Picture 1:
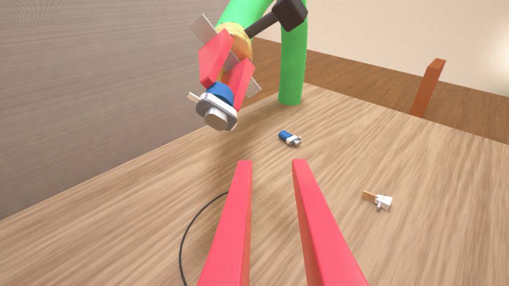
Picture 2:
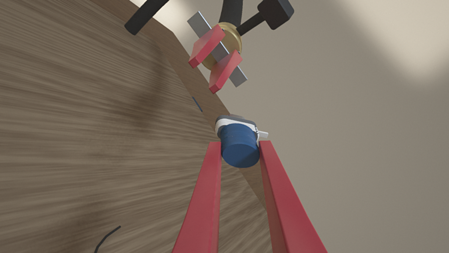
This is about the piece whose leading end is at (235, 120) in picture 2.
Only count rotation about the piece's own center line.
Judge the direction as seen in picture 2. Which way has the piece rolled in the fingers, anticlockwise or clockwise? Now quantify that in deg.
clockwise, 16.3°
